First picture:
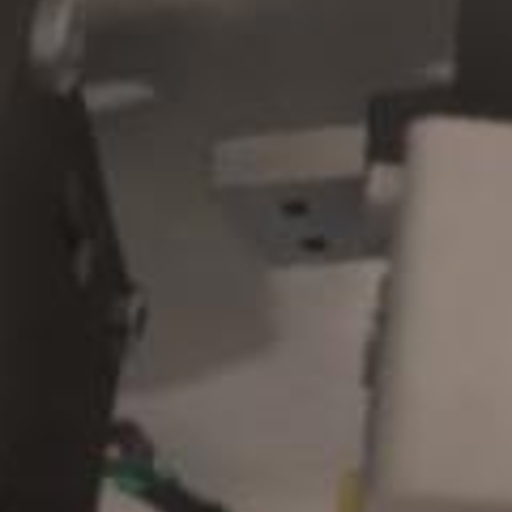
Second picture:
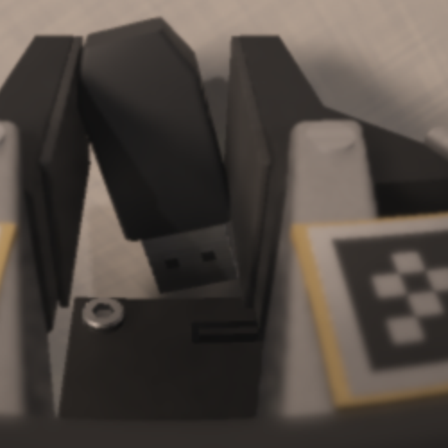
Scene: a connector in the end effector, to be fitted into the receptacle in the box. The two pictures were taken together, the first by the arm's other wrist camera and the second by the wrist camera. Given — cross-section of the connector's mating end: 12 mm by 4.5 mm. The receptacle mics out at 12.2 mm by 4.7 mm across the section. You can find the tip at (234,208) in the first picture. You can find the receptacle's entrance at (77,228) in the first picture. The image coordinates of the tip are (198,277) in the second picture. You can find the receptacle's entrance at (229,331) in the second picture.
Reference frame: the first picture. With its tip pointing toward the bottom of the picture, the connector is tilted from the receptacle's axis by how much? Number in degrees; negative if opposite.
9.8

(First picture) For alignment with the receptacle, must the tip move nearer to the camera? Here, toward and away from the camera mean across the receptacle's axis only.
no

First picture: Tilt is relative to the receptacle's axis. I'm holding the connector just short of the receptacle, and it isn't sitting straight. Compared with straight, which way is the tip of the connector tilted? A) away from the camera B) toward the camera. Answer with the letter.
A

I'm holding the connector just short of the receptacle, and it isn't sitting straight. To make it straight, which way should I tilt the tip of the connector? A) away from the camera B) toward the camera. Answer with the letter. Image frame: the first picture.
B
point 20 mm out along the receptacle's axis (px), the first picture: (327,251)
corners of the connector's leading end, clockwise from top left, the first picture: (211,139), (260,222), (256,272), (206,191)
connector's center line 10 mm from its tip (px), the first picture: (362,195)
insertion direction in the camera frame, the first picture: [-0.99, -0.08, -0.11]
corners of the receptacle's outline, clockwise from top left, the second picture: (191,322), (265,319), (268,341), (192,343)
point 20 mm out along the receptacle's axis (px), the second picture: (238,242)
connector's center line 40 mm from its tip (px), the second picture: (123,34)
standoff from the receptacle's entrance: 13.0 mm
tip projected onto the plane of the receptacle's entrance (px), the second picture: (195,332)
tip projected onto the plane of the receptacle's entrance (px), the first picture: (67,192)
